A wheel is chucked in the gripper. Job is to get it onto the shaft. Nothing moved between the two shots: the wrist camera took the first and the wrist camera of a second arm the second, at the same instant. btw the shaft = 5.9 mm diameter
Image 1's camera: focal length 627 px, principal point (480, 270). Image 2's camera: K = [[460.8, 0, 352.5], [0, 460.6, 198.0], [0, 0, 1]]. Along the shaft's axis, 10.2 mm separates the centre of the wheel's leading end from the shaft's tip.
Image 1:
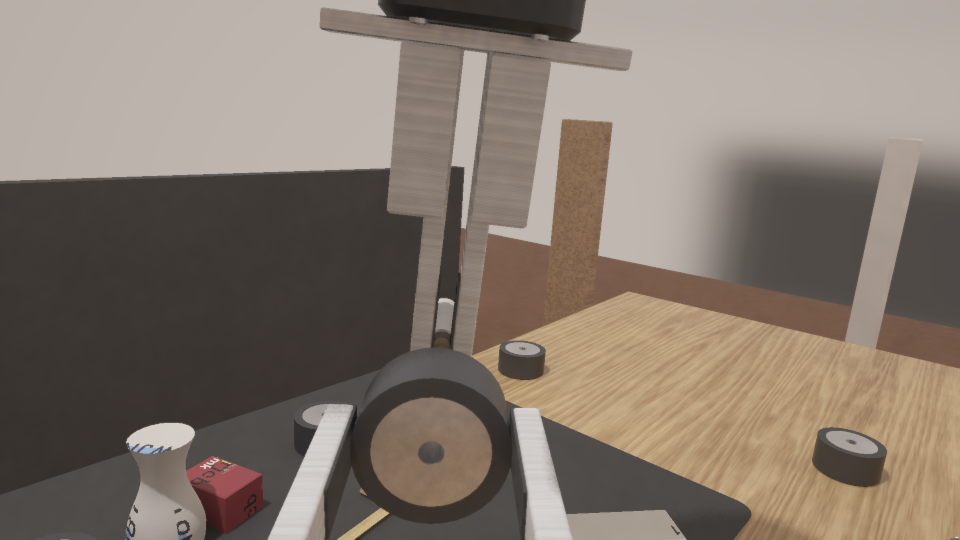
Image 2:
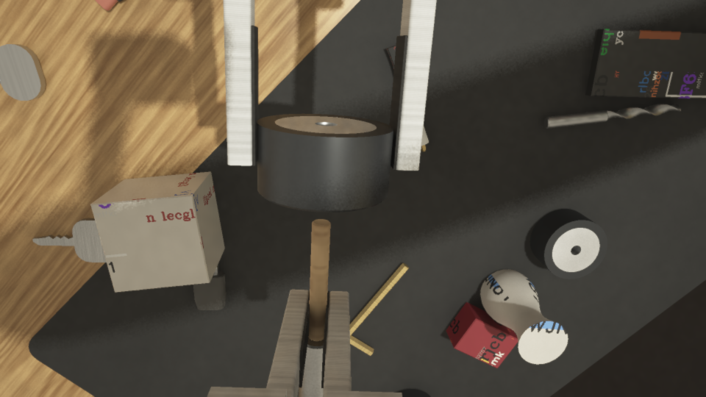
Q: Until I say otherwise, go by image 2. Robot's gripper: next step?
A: It's lined up and straight, so guide it straight on.
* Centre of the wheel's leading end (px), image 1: (435, 413)
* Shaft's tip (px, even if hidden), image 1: (437, 397)
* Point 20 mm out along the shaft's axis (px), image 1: (434, 432)
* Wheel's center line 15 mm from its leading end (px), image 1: (432, 441)
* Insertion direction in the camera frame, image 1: [-0.03, -0.25, 0.97]
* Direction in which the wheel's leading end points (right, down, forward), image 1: [-0.02, -0.25, 0.97]
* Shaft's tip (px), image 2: (321, 221)
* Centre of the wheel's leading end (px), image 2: (323, 190)
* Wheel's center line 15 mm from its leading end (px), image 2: (325, 142)
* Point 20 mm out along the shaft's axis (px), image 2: (323, 159)
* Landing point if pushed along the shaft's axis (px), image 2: (321, 222)
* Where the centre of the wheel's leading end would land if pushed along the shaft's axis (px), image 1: (436, 397)
